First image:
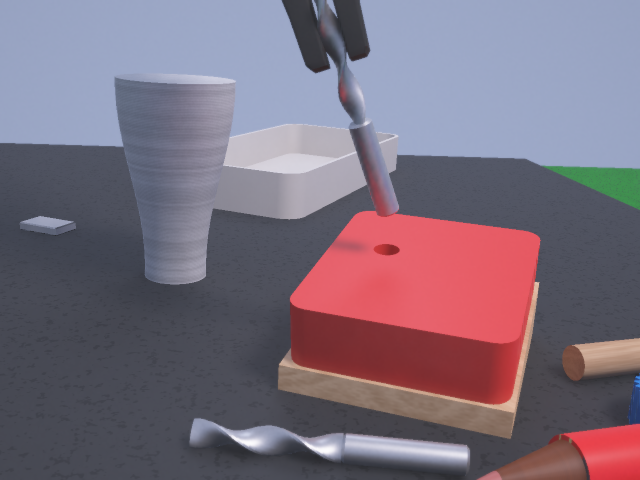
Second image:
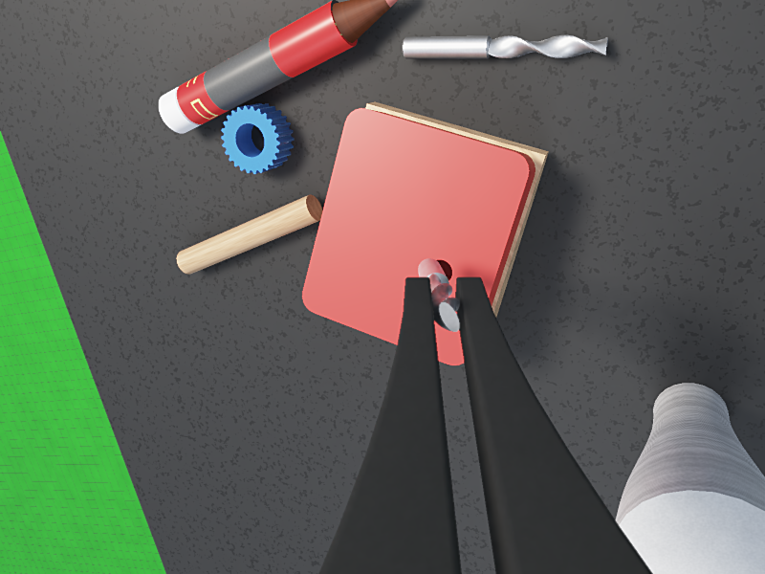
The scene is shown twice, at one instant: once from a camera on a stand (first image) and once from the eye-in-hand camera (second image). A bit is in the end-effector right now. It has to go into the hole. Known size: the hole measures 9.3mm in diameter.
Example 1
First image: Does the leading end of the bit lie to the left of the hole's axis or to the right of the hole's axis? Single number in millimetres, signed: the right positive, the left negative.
+0.1
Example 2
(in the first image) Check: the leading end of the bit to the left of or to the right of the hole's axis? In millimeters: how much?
0.1 mm right
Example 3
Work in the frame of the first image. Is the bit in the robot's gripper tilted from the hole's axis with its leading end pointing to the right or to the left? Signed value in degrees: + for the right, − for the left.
+18
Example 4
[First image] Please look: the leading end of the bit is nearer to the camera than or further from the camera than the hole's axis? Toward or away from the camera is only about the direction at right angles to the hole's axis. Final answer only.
nearer
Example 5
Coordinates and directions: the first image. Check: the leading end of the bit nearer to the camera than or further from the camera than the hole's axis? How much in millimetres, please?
3.4 mm nearer
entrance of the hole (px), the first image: (386, 249)
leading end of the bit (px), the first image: (388, 212)
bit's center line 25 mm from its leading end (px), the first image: (367, 145)
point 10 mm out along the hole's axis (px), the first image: (387, 223)
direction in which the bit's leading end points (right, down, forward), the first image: [0.32, 0.86, 0.40]
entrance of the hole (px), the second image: (440, 272)
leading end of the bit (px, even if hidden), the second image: (429, 269)
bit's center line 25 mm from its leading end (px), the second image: (434, 281)
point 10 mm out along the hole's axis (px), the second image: (433, 276)
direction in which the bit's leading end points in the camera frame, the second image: [0.00, -0.15, 0.99]
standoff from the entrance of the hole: 15.7 mm
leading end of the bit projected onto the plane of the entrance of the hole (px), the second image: (440, 262)
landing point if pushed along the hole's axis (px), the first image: (386, 253)
